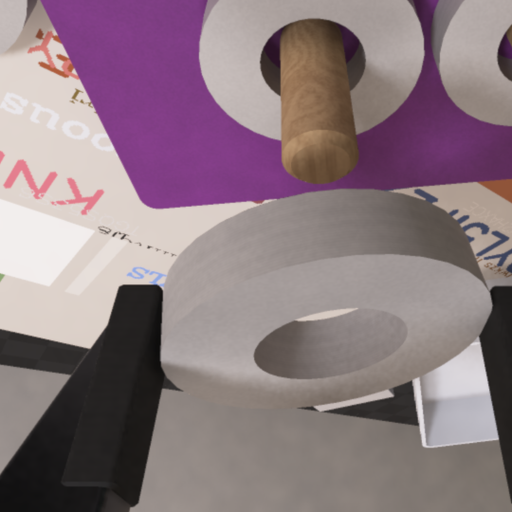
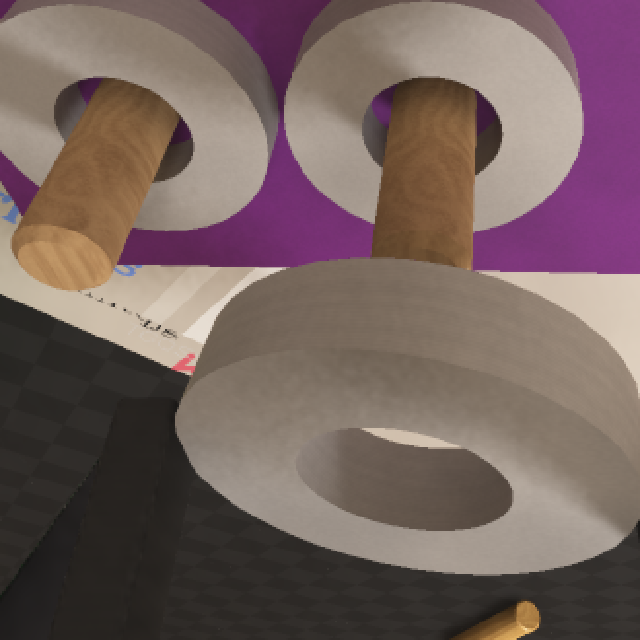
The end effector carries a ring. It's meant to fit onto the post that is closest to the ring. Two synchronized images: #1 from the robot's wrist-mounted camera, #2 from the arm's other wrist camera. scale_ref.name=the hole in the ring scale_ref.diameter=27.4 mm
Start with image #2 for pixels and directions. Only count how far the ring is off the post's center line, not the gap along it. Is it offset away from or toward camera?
Toward

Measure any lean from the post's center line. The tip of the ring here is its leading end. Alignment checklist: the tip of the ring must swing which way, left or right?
left

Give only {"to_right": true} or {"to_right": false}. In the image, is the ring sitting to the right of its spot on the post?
{"to_right": true}
